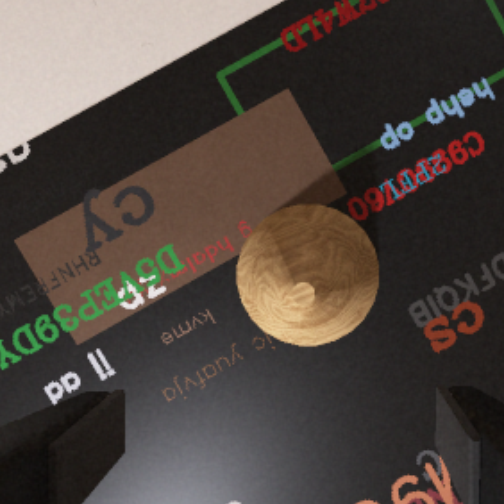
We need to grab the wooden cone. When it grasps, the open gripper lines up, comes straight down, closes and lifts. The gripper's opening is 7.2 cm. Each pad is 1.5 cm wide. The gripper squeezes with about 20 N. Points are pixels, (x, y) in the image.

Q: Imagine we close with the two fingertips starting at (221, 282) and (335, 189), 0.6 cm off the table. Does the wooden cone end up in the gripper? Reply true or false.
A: false
